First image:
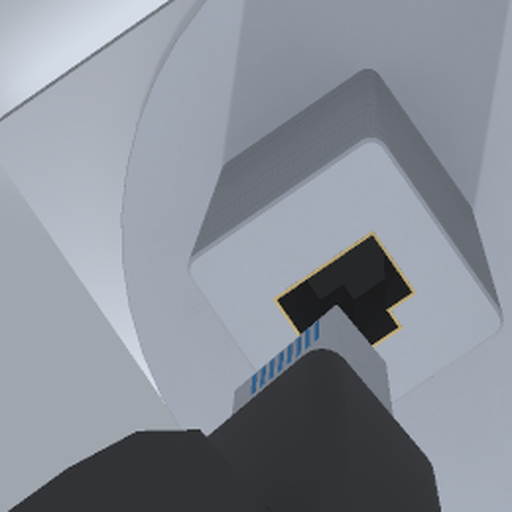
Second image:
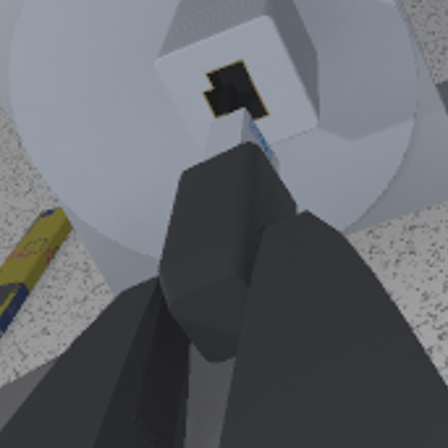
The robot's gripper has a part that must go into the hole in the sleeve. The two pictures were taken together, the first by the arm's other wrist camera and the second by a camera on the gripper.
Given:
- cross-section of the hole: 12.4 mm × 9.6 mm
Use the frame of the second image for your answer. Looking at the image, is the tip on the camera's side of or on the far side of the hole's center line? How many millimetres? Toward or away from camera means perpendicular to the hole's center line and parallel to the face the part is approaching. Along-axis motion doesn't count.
camera's side, 2.6 mm
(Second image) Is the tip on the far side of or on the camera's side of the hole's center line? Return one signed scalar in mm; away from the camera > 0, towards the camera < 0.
-2.6
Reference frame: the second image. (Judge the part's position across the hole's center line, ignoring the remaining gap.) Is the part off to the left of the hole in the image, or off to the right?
It's off to the right.
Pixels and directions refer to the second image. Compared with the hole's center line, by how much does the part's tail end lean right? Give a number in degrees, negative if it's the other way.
0
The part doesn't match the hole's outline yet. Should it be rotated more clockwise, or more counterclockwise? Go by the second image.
It should be rotated more clockwise.
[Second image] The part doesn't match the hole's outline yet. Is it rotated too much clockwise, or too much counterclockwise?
It's rotated too much counterclockwise.
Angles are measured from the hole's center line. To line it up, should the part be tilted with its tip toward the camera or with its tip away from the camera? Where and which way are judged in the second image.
Tilt it 2° with its tip away from the camera.
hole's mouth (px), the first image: [344, 296]
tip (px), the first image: [310, 375]
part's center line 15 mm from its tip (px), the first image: [310, 467]
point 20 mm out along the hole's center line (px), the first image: [342, 386]
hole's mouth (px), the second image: [237, 94]
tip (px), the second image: [244, 141]
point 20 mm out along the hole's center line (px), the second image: [229, 144]
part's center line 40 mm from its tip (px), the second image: [225, 303]
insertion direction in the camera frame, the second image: [0.07, -0.35, 0.93]
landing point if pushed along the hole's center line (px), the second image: [252, 84]
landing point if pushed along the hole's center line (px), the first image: [318, 273]
